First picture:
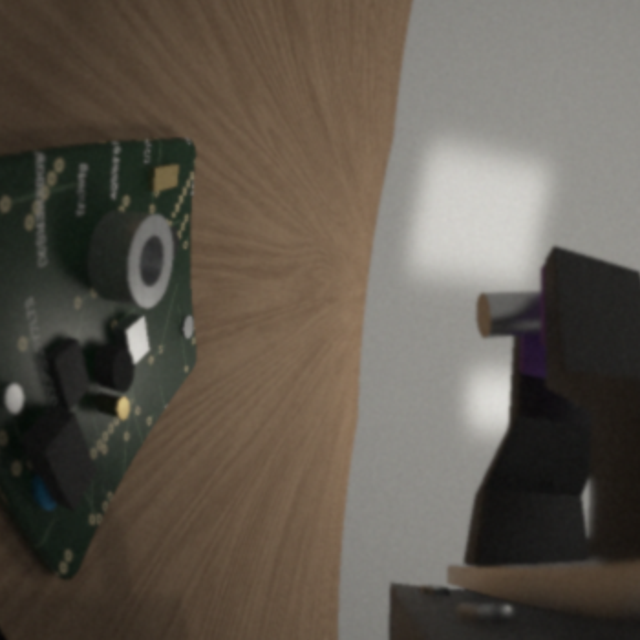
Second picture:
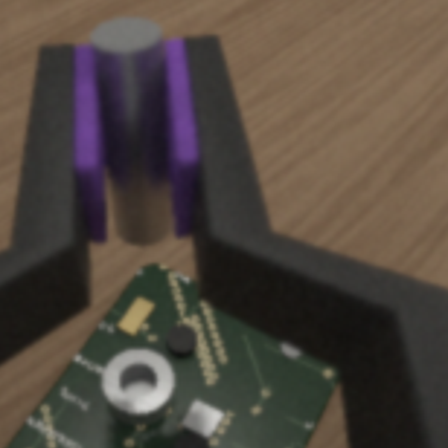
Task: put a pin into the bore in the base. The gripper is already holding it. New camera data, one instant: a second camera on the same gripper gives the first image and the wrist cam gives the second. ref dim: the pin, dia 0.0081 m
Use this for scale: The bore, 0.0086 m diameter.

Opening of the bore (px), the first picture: [152, 261]
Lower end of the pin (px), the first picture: [483, 315]
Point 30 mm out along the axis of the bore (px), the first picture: [305, 282]
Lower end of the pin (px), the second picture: [143, 225]
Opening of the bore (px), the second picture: [138, 380]
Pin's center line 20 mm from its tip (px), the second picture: [133, 111]
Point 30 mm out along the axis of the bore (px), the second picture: [130, 322]
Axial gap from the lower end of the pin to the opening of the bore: 60.6 mm
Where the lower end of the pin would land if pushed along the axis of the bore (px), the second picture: [154, 378]
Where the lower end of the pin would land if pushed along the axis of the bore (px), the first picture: [158, 273]
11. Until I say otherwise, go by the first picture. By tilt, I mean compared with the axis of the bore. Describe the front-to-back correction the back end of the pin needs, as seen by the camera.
Leaning toward the camera
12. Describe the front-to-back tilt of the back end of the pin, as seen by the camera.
Leaning away from the camera
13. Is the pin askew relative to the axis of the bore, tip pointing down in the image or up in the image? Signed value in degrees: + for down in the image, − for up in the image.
+9
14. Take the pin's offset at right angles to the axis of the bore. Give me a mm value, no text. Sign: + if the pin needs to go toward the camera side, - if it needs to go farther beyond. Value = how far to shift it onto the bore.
2.9
